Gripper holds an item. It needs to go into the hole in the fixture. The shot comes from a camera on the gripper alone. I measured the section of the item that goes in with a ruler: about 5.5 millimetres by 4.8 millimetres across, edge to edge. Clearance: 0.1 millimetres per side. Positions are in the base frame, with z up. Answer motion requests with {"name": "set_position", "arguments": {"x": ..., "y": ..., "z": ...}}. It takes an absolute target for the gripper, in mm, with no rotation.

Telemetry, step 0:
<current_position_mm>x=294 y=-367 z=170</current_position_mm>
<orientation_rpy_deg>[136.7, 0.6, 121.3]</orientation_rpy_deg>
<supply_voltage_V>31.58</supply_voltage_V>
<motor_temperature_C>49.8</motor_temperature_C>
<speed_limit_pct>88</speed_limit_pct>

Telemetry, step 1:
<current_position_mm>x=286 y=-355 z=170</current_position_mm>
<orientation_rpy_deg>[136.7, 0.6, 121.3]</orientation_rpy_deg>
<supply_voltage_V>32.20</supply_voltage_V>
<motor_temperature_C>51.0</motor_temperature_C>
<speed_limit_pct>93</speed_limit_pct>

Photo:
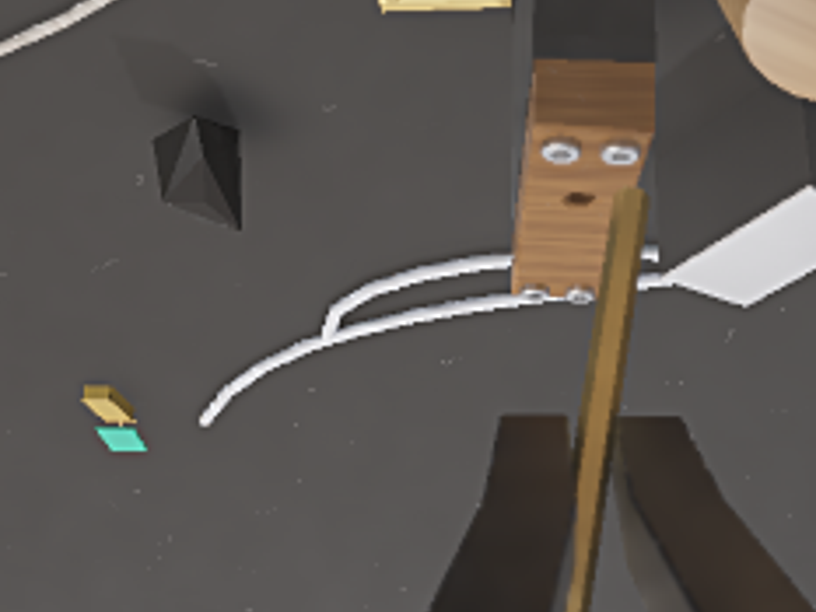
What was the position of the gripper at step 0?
x=294 y=-367 z=170
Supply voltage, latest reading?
32.20 V
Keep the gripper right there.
{"name": "set_position", "arguments": {"x": 286, "y": -355, "z": 170}}
